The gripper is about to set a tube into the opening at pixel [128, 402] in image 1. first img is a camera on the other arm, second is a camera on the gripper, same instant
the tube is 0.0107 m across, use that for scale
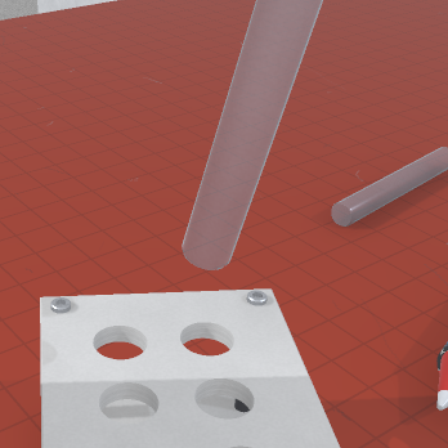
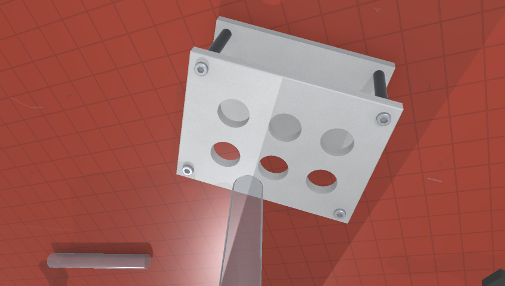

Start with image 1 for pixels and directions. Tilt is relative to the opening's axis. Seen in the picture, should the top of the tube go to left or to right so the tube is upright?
left
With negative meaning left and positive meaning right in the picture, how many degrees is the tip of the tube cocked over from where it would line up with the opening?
-10°
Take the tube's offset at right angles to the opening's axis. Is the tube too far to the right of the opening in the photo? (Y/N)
Y
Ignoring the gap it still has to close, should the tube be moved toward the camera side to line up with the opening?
Yes
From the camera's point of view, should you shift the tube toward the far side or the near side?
The near side
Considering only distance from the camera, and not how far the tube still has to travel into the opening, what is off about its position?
It is too far from the camera
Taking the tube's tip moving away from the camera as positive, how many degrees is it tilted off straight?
6°
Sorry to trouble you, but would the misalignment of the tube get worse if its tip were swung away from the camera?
Yes
